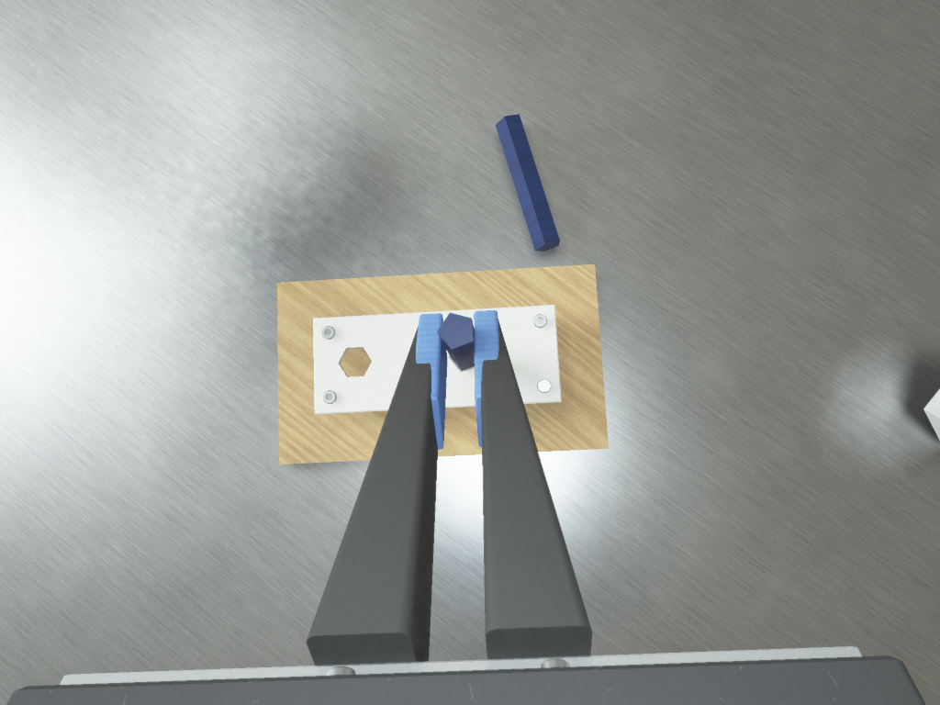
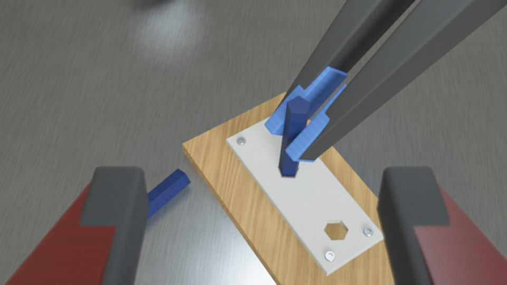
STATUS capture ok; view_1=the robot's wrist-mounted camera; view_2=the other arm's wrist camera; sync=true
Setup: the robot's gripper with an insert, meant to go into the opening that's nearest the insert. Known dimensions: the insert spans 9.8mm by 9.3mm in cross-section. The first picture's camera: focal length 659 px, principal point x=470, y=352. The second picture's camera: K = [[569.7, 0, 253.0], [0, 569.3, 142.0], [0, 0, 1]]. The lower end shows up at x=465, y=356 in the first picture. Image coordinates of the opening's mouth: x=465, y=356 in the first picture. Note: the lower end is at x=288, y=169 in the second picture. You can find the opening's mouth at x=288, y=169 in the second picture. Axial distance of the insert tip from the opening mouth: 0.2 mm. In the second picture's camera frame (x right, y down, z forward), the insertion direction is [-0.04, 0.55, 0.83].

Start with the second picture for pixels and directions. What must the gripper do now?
It's lined up and straight, so slide it straight in.
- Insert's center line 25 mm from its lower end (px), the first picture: x=461, y=345
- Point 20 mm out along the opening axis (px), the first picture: x=462, y=348
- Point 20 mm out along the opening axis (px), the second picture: x=292, y=147
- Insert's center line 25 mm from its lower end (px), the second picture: x=293, y=140
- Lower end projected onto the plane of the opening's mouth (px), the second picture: x=288, y=169
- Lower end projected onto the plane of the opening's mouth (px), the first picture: x=465, y=356
